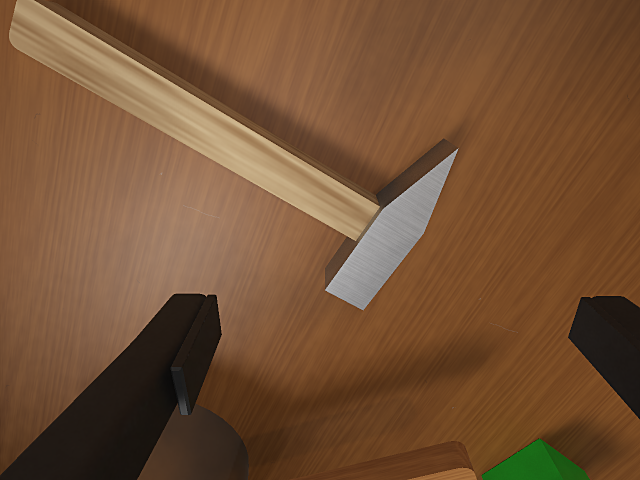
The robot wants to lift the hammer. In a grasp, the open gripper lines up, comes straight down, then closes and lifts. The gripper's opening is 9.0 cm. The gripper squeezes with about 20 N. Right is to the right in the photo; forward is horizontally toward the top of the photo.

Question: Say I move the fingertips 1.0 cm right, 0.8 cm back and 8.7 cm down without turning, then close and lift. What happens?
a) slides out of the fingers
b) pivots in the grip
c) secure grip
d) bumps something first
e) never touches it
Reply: c
